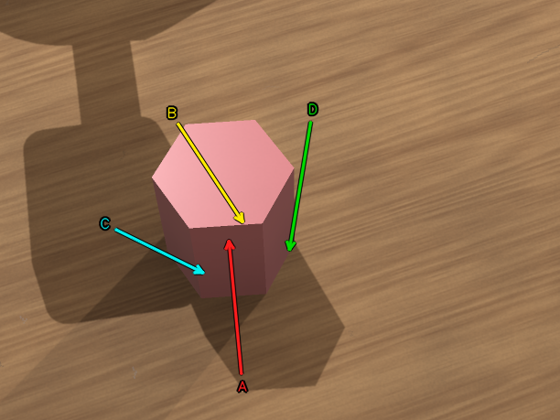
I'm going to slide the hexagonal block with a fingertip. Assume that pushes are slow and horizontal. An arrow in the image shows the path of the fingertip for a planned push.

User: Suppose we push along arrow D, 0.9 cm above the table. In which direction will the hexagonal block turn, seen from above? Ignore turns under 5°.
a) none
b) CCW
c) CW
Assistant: c
